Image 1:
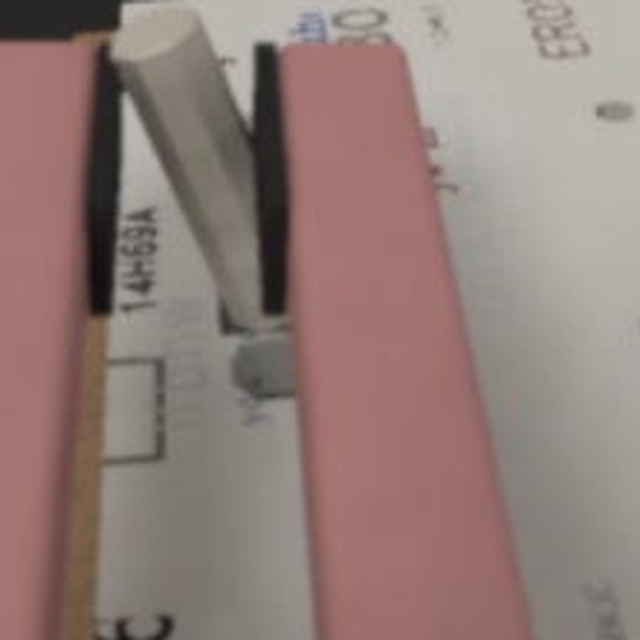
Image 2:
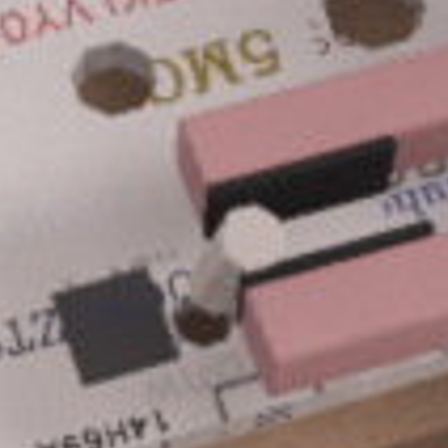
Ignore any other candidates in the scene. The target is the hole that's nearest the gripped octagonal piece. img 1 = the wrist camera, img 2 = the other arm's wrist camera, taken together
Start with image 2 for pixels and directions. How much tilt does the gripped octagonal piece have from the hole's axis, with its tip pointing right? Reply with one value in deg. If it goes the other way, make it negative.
-6.5
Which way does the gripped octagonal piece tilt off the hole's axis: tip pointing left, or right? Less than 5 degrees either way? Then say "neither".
Left
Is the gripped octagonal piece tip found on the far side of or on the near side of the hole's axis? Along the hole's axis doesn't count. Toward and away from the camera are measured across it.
Far side
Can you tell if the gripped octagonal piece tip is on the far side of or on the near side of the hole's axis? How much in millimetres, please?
0.7 mm to the far side
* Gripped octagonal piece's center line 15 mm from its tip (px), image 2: x=234, y=260
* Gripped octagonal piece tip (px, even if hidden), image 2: x=216, y=285
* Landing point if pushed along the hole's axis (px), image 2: x=213, y=312
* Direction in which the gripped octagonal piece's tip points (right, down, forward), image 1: [0.36, 0.84, 0.40]
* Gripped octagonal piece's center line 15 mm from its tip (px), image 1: x=209, y=157
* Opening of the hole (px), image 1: x=277, y=365
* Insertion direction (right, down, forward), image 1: [0.08, 0.90, 0.44]
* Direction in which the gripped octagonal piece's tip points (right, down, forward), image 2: [-0.06, 0.06, 1.00]
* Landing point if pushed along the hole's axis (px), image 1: x=280, y=375
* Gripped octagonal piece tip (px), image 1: x=274, y=304
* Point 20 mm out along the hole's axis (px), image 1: x=261, y=164
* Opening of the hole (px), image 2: x=204, y=316
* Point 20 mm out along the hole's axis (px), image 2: x=213, y=240
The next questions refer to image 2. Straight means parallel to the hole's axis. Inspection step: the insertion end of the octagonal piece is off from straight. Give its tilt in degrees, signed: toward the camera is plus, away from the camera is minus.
-15.0°
